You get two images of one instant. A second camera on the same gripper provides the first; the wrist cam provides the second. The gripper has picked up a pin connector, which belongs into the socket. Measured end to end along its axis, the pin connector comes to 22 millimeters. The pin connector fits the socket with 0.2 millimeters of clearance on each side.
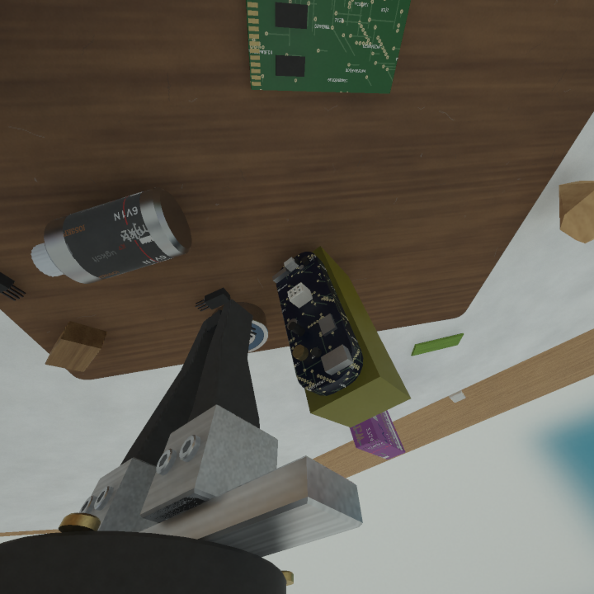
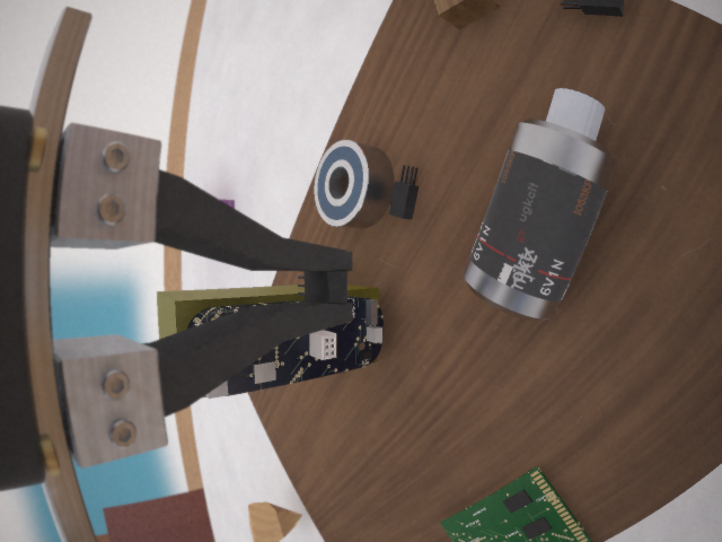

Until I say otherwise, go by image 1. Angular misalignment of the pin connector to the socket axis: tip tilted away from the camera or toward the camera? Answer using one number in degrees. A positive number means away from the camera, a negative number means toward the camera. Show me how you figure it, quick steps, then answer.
Tip at x=251, y=334
20 mm back along its center line: x=217, y=322
If it were straight, that would be at x=218, y=316
The difference has a component of 1.8 px toward the camera
At about 1.21 px/mm, that's 1.8 / 1.21 = 1.5 mm
Its rear end leans asin(1.5 / 20) = 4° that way, so its tip points away from the camera
Final answer: +4

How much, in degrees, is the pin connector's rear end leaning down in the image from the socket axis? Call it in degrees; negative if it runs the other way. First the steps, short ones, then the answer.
Tip at x=251, y=334
20 mm back along its center line: x=217, y=322
If it were straight, that would be at x=218, y=316
The difference has a component of 5.1 px down in the image
At about 2.41 px/mm, that's 5.1 / 2.41 = 2.1 mm
Its rear end leans asin(2.1 / 20) = 6° that way, so its tip points up in the image
Final answer: +6

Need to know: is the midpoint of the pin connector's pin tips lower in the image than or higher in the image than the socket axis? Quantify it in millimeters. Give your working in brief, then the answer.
Tip at x=251, y=334, socket at x=294, y=291
Gap along the axis ≈ 8.4 mm
Pushed straight in, it lands at x=263, y=341
Its miss has a component of 58.7 px down in the image
Scale that way ≈ 2.01 px/mm
Offset = 58.7 / 2.01 = 29.2 mm
Final answer: 29.2 mm lower

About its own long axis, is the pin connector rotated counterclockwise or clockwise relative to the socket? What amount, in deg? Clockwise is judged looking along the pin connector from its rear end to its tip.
1 degree clockwise

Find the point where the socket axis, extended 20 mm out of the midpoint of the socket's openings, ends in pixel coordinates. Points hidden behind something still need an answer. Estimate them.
x=268, y=270

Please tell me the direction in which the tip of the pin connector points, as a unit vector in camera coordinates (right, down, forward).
[0.60, 0.37, 0.71]

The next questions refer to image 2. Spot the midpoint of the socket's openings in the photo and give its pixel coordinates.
x=330, y=346

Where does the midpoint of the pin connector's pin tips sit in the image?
x=302, y=285

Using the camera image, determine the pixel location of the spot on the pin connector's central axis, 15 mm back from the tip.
x=325, y=286

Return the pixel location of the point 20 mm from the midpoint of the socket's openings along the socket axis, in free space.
x=366, y=358

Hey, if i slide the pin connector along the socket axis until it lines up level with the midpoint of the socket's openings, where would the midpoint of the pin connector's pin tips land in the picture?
x=289, y=283
